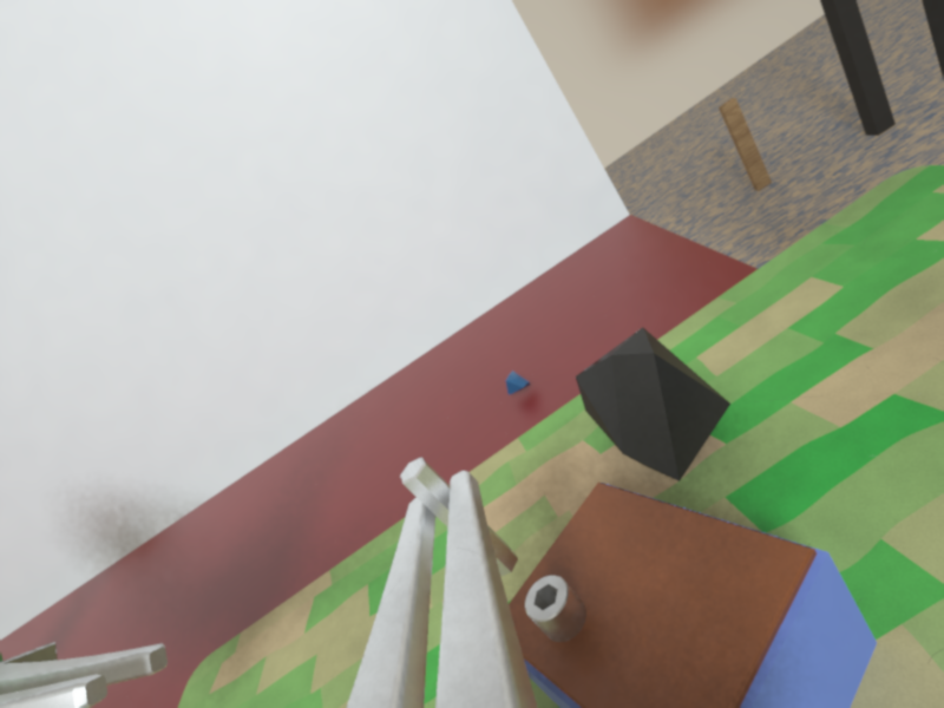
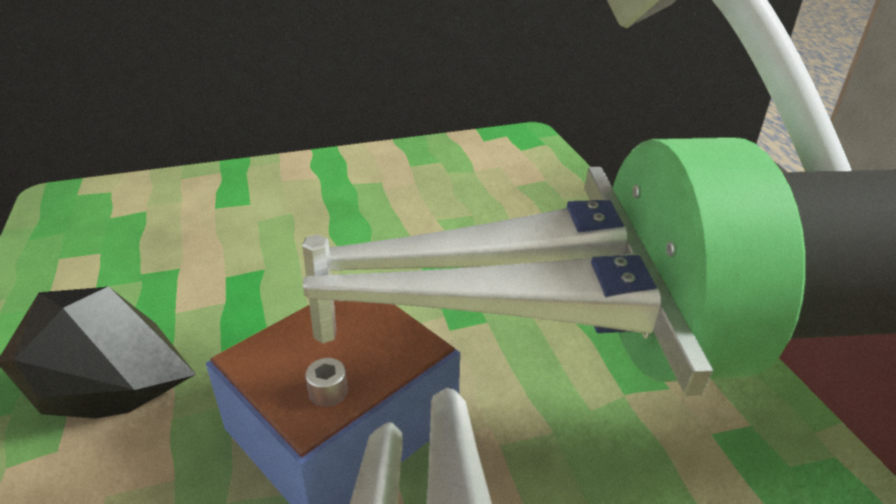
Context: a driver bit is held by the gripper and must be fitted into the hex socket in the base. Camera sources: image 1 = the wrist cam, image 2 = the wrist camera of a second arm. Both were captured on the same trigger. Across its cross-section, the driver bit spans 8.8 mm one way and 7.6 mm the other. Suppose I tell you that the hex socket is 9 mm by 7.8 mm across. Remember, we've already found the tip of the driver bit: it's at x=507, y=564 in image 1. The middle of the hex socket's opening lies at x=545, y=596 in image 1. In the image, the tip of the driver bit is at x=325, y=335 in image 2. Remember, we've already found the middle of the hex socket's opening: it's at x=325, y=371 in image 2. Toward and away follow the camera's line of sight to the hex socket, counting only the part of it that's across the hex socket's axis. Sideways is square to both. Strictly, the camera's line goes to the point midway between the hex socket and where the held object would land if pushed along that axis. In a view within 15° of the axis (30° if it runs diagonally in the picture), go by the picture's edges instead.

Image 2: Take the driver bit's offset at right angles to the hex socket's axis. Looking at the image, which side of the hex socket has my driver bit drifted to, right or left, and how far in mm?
Right, 1.8 mm

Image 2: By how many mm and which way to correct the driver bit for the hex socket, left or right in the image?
1.8 mm left

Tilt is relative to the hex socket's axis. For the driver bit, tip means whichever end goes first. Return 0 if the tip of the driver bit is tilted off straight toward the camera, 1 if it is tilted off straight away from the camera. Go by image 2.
1

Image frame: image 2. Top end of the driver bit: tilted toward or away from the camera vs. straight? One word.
toward

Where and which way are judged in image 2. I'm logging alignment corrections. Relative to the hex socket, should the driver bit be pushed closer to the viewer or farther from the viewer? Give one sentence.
It should be pushed farther from the viewer.

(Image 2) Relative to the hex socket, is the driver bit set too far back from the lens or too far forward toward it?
Too far forward toward the lens, 1.6 mm.

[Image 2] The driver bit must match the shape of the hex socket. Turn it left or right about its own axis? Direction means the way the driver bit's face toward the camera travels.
right

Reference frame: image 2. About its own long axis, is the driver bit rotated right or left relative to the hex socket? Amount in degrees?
17.6° left
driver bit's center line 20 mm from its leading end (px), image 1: x=465, y=523
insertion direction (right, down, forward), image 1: [0.57, 0.74, 0.35]
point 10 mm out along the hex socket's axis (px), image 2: x=322, y=353
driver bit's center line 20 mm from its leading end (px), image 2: x=320, y=295
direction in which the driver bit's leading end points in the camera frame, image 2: [-0.04, 0.79, 0.62]
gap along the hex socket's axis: 20.1 mm
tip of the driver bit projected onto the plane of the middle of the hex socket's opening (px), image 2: x=330, y=373
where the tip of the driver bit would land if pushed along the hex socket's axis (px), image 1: x=542, y=604
